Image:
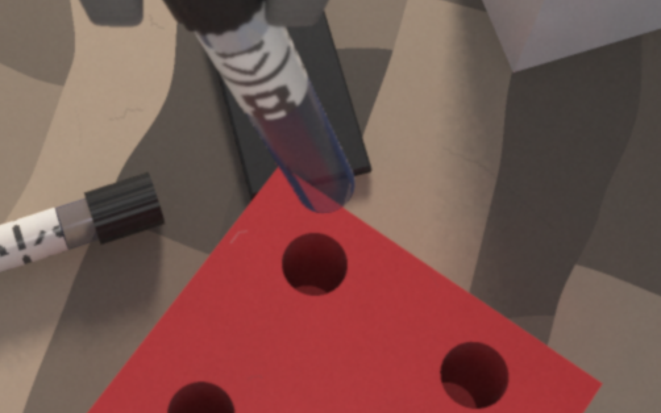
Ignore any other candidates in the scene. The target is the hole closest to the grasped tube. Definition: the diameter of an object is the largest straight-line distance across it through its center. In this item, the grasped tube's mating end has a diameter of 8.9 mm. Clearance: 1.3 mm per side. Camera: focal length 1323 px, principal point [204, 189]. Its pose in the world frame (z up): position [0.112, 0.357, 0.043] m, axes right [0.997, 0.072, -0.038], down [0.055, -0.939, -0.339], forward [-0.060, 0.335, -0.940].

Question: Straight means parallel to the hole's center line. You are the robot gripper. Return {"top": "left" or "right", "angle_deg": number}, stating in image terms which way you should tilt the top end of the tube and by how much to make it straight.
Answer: {"top": "right", "angle_deg": 13}
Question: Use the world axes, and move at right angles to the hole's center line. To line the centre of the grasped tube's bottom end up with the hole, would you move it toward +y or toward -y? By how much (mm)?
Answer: 1 mm -y
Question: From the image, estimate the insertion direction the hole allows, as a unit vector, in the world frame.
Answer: [0.00, 0.00, -1.00]
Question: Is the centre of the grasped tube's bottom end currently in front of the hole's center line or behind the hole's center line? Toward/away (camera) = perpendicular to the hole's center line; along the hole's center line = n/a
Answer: behind
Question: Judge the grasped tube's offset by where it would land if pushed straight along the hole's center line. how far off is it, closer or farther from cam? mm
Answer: farther, 1 mm
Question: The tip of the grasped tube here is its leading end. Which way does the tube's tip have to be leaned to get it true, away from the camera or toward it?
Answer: Toward
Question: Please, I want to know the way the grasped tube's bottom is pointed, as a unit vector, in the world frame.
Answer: [0.22, 0.02, -0.97]
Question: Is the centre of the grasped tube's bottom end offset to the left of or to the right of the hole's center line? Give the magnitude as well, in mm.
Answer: 0 mm
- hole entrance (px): [314, 264]
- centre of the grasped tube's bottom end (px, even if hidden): [326, 186]
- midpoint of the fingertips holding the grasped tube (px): [204, 2]
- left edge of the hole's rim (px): [281, 259]
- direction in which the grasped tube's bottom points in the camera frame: [0.26, 0.32, 0.91]
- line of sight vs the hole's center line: 17°
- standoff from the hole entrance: 37 mm
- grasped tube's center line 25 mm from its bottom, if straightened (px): [335, 120]
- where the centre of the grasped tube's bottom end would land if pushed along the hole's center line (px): [315, 259]
